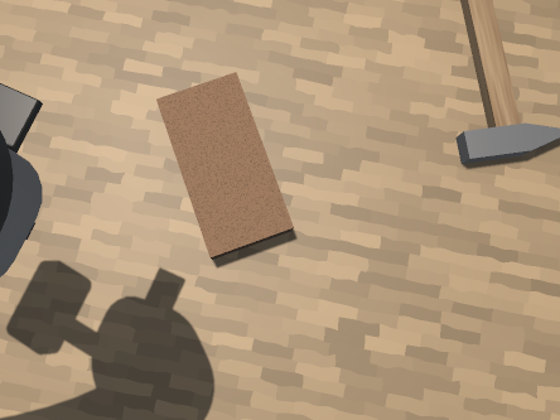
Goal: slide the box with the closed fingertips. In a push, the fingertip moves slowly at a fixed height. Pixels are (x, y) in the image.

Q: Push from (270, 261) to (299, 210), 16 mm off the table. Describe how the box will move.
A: It slides, and turns counterclockwise by about 20° (seen from above).

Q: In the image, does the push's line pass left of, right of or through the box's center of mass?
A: Right of it

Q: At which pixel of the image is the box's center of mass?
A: (224, 165)

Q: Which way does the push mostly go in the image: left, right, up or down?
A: up
